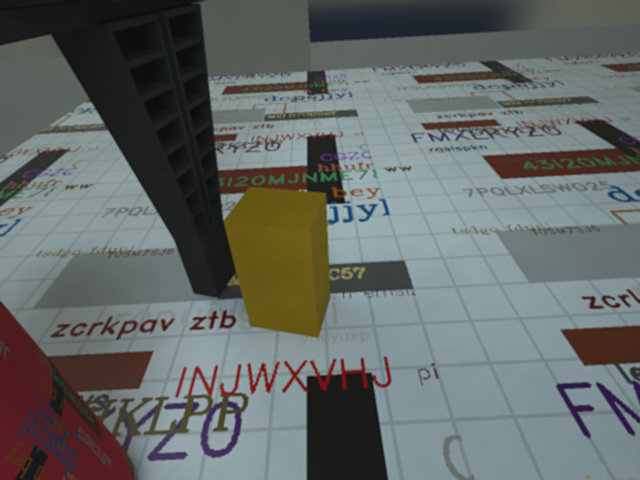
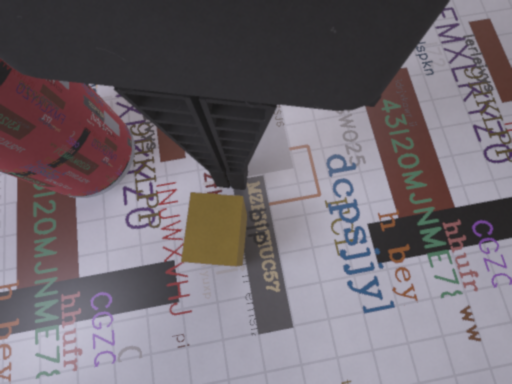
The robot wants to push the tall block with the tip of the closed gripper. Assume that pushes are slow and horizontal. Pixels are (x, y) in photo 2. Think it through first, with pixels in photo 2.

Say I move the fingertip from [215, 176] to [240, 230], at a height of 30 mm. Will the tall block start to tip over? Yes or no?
Center of mass: [220, 234]
The push is 30 mm up, and the edge of the base is 17 mm past the center of mass.
Tipping takes table friction over about 0.6, and most tables have less.
Answer: No
